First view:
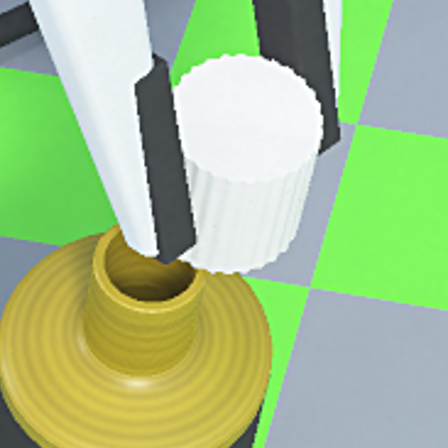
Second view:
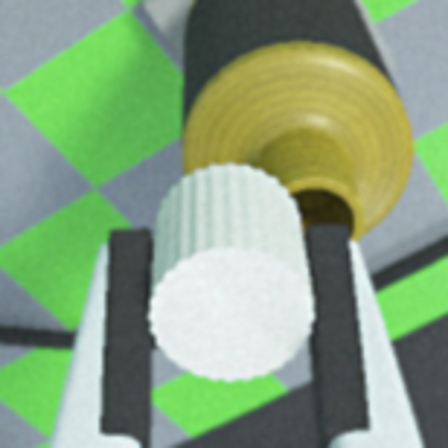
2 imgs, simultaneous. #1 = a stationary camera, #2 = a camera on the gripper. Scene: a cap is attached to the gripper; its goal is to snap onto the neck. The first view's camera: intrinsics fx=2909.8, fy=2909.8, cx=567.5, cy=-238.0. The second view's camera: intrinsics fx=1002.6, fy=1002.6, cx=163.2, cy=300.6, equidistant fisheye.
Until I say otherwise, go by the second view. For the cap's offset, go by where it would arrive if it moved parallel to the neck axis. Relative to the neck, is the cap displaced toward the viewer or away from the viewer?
Toward the viewer
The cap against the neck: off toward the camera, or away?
toward the camera
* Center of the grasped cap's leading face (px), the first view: (224, 209)
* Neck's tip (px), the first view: (151, 262)
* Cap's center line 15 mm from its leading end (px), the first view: (238, 150)
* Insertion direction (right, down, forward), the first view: [-0.20, 0.67, 0.72]
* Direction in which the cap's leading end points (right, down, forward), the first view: [-0.21, 0.67, 0.72]
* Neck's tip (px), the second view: (312, 225)
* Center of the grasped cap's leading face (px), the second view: (227, 228)
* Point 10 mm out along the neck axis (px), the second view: (319, 260)
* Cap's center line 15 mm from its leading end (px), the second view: (230, 282)
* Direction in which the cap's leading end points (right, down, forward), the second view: [0.03, -0.57, 0.82]
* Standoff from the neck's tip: 2 mm
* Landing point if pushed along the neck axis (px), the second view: (227, 221)
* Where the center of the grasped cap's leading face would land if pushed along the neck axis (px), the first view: (223, 217)
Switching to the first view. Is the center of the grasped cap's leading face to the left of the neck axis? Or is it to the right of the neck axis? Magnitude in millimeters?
Right, 9 mm
